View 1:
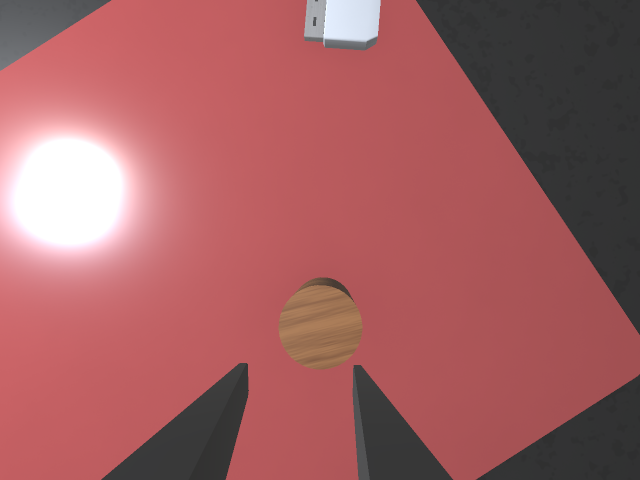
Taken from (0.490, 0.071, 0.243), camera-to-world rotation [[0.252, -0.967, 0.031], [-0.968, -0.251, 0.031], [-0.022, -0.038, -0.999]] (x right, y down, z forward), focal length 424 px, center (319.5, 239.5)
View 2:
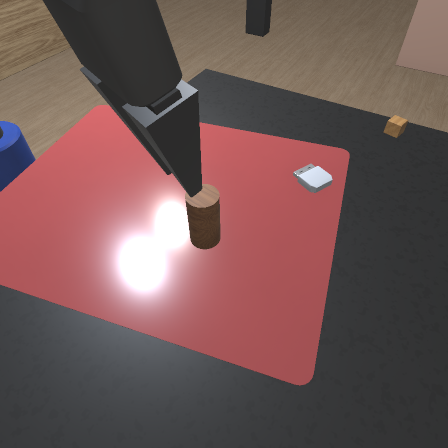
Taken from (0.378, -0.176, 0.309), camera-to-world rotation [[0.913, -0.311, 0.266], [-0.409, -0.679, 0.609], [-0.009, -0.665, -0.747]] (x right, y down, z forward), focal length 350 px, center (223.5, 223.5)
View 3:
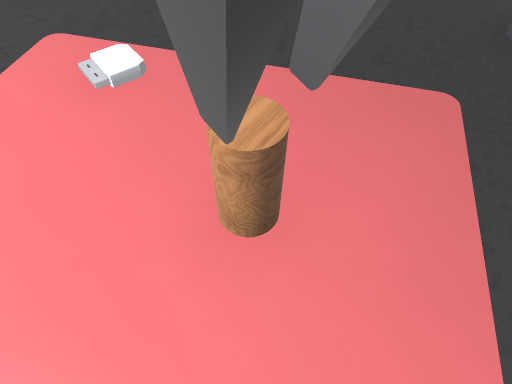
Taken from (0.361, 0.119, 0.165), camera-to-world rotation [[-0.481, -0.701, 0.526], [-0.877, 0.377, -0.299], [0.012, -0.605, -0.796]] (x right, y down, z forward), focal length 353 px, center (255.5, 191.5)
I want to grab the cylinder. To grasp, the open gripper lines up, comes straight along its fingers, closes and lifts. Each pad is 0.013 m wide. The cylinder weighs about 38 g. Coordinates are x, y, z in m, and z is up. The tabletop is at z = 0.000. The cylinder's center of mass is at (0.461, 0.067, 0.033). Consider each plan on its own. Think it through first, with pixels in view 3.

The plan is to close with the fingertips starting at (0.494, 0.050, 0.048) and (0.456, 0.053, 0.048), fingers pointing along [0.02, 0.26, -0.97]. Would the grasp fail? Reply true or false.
Open fingertips: (247, 98) and (278, 147)
Their height above the table: 0.048 m
Way in: a finger hits the cylinder at (287, 115).
Answer: true

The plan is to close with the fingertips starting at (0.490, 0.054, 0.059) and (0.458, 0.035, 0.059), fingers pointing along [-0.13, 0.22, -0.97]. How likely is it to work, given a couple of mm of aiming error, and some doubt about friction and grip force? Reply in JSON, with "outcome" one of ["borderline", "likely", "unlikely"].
Open fingertips: (242, 88) and (312, 115)
Their height above the table: 0.059 m
Way in: clear.
Between the pads: nothing. They close 0.002 m to the side of it.
Answer: {"outcome": "unlikely"}
